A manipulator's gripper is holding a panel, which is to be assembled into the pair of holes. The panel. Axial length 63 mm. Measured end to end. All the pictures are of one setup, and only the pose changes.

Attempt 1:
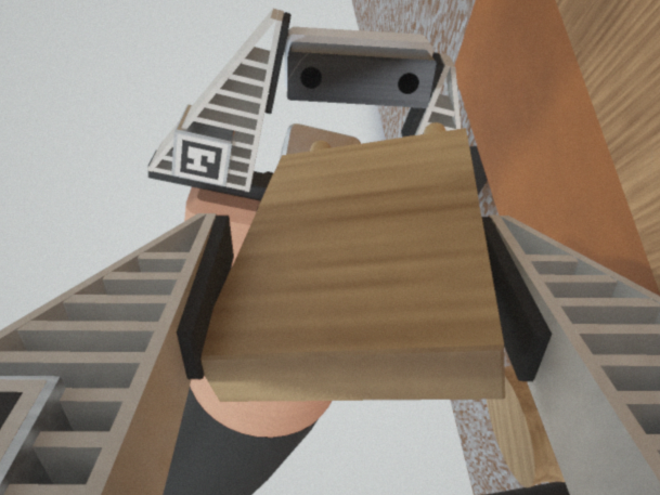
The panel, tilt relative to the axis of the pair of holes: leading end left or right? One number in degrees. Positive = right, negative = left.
9
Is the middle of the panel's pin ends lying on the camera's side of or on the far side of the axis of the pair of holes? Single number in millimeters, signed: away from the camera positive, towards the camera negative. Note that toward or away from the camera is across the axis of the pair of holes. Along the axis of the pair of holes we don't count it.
5.8

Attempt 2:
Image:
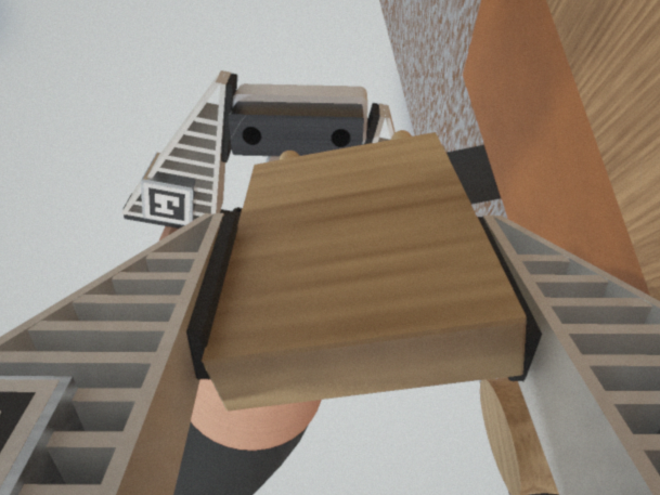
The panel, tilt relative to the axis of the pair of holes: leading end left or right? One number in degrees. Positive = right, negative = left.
-2
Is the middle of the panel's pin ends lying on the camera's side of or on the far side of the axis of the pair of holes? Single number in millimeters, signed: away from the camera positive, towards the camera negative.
-10.8

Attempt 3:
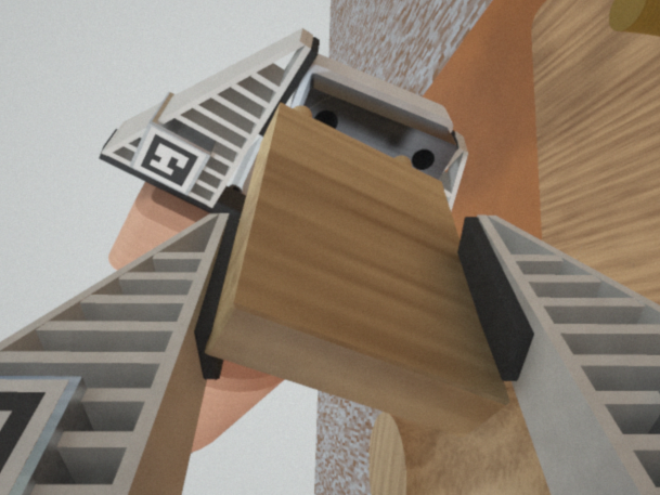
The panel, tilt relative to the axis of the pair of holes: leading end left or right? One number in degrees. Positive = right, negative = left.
1
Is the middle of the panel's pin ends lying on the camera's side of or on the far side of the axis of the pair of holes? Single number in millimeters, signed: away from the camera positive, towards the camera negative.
-4.0

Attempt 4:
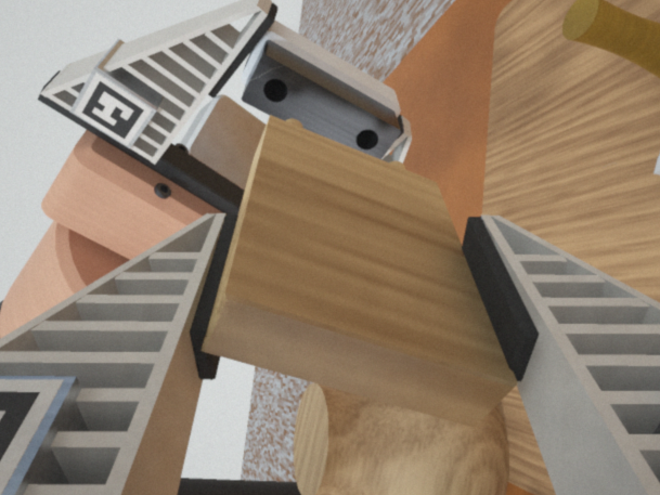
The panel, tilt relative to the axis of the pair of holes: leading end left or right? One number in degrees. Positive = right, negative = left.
0
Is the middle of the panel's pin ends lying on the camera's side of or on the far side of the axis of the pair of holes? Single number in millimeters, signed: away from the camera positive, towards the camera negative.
3.0

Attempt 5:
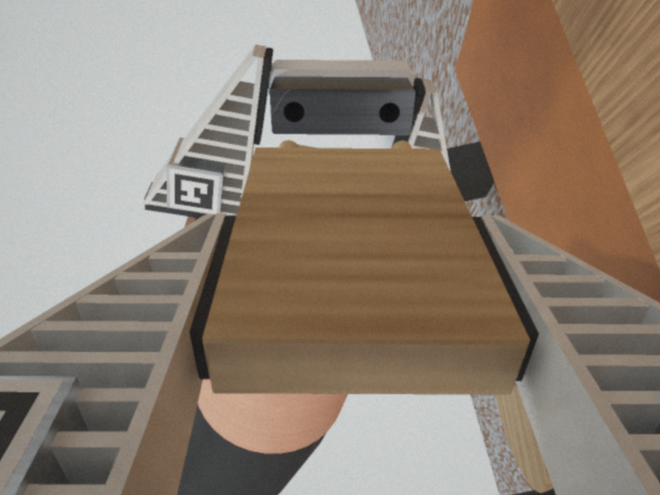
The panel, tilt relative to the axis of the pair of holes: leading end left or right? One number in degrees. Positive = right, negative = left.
0
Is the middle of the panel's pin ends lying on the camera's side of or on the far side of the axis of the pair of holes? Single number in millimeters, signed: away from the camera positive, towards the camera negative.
0.0

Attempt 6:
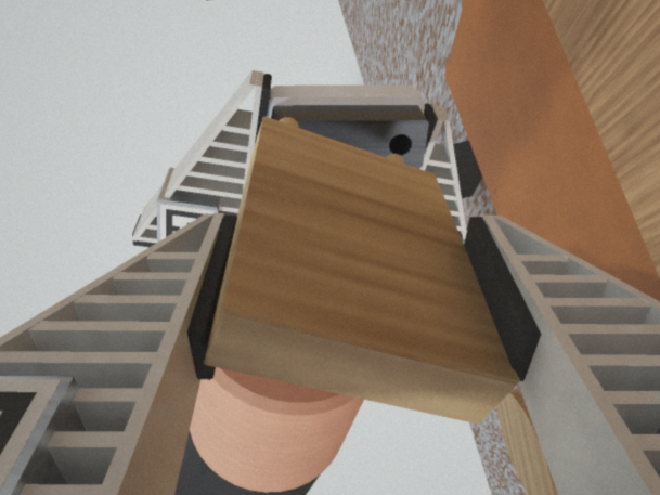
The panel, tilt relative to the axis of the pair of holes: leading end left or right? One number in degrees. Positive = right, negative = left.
1
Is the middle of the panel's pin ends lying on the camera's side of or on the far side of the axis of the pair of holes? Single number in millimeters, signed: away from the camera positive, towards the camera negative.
-4.3

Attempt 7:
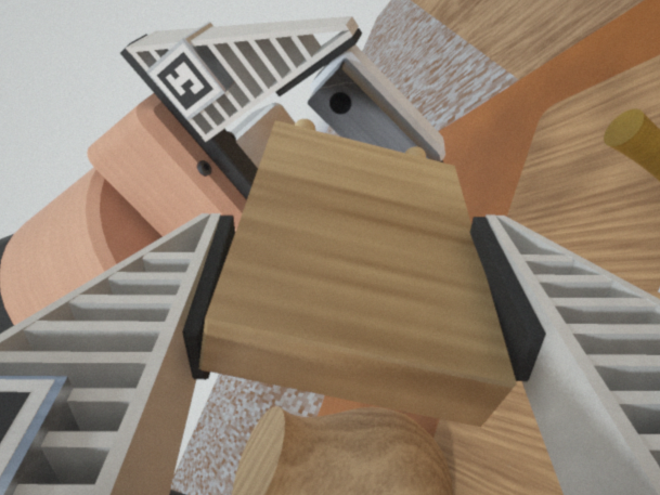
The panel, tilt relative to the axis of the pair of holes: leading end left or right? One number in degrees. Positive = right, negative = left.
-5
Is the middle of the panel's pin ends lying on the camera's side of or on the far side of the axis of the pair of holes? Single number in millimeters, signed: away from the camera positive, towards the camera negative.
-4.9

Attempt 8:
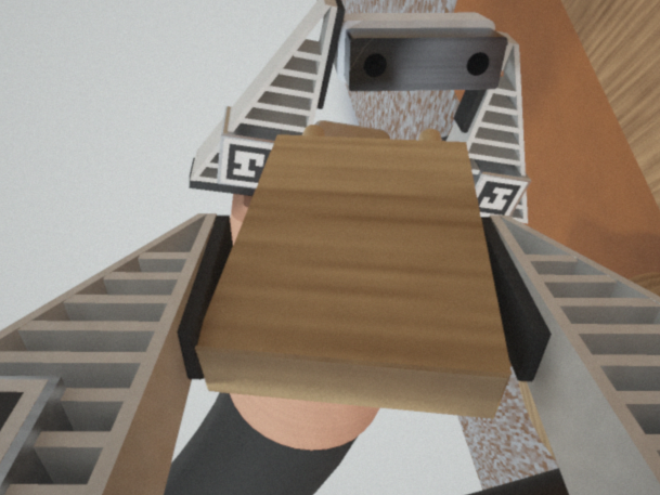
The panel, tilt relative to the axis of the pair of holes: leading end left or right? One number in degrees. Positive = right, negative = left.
11
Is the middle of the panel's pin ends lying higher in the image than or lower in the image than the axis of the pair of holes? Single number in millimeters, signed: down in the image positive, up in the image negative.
9.9
